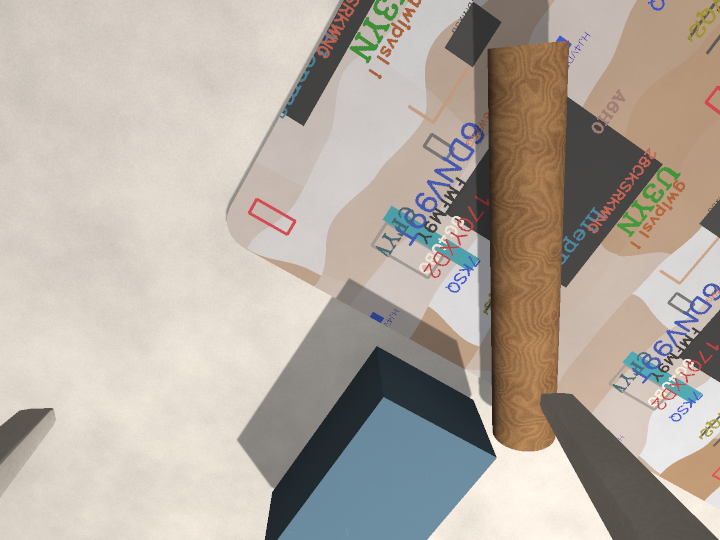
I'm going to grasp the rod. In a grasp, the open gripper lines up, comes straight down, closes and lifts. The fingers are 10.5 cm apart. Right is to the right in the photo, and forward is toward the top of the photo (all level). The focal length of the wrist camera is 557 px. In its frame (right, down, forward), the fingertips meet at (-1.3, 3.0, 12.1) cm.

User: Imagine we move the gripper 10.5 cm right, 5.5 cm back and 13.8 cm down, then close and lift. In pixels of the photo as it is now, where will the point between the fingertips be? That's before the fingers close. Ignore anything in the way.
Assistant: (537, 337)

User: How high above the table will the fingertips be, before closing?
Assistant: 1.9 cm

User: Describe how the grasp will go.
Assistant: It's held firmly, and lifts cleanly.
